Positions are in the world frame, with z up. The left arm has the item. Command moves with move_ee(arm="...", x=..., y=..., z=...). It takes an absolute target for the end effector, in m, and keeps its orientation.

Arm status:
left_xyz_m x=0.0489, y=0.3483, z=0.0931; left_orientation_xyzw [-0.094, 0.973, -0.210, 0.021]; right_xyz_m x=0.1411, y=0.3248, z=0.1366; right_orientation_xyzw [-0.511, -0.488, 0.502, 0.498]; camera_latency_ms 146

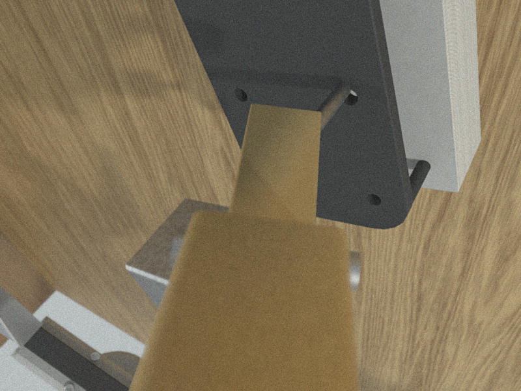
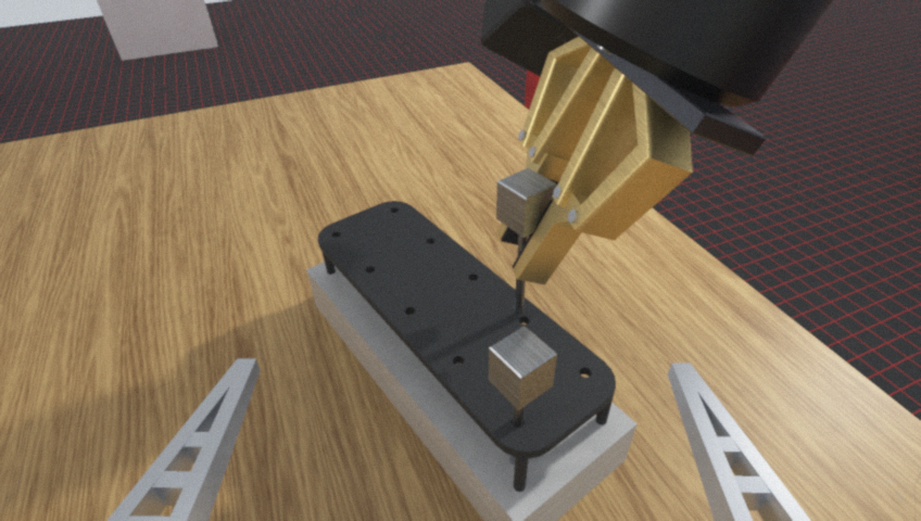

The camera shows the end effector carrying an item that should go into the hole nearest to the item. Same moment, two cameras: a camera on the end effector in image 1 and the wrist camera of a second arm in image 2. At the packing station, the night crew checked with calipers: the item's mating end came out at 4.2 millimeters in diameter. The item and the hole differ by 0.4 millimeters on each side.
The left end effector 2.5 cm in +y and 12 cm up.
move_ee(arm="left", x=0.0489, y=0.3733, z=0.2131)

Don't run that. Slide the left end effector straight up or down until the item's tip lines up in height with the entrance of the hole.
move_ee(arm="left", x=0.0489, y=0.3483, z=0.0916)

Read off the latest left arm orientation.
[-0.094, 0.973, -0.210, 0.021]
